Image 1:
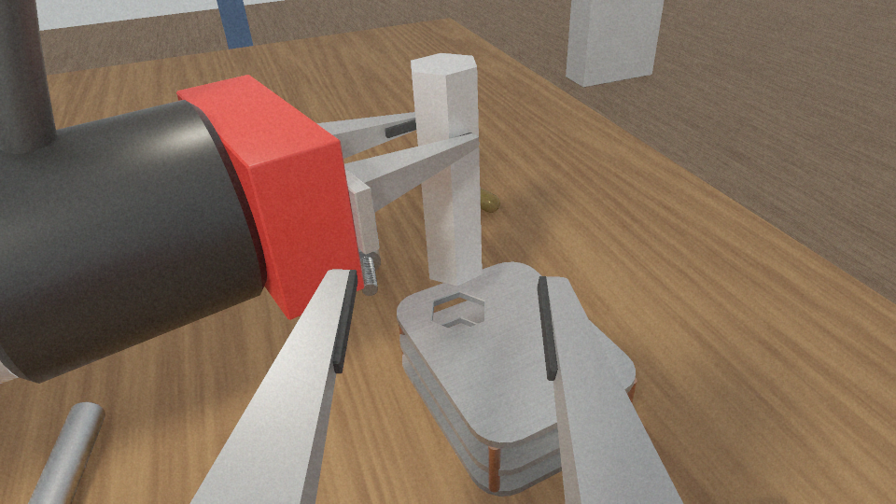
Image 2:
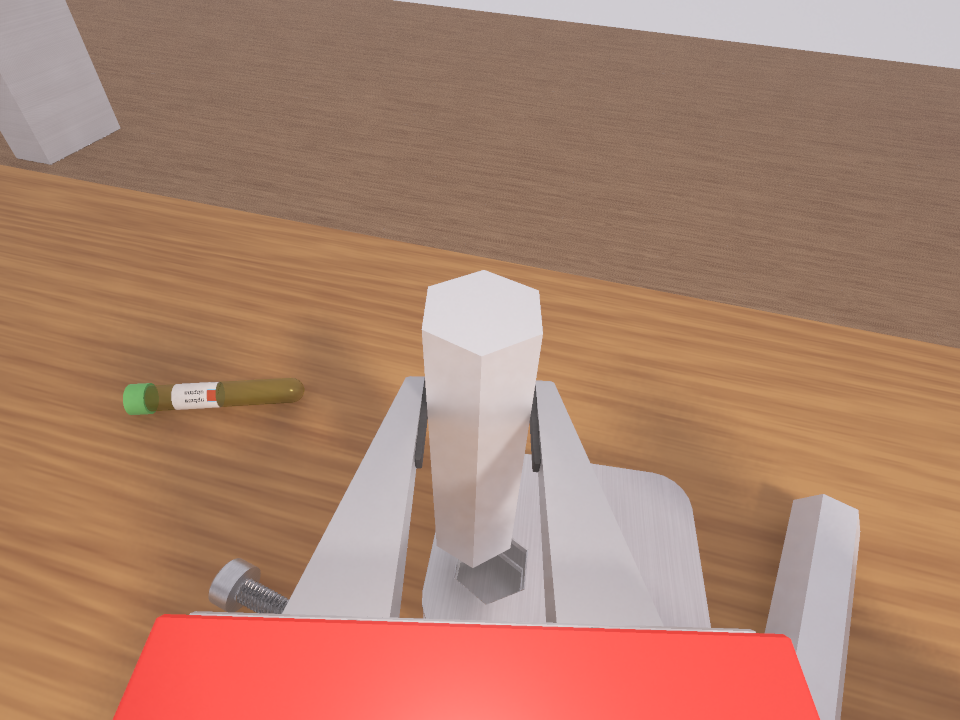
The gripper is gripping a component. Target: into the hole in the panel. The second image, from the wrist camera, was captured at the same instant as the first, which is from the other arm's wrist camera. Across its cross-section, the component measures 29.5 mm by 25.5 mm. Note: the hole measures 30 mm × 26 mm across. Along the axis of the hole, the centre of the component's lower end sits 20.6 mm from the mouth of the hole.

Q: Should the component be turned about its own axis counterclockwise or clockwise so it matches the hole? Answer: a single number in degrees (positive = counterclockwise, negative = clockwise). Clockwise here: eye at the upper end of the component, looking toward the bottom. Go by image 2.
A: -7

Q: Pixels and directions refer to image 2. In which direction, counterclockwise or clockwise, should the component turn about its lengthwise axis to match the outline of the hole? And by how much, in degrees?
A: clockwise, 7°
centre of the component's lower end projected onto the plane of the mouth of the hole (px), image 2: (471, 552)

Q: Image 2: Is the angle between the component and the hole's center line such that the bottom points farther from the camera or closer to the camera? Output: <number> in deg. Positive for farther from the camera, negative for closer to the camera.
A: 0
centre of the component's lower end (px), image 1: (454, 267)
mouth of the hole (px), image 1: (458, 310)
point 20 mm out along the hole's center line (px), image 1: (457, 279)

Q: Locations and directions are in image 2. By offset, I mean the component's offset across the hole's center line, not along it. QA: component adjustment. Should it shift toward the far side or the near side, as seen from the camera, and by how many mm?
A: Near side, 3.0 mm

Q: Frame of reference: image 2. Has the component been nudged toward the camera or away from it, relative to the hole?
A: Away from it
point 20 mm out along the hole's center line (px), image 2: (495, 539)

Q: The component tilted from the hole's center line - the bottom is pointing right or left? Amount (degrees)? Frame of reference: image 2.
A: right, 1°
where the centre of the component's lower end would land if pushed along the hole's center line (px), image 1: (456, 299)
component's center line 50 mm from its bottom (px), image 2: (477, 444)
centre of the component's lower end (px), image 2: (474, 527)
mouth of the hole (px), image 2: (491, 563)
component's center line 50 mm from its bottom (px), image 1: (449, 177)

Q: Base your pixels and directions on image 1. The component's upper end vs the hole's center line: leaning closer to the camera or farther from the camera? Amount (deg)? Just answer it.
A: farther, 1°
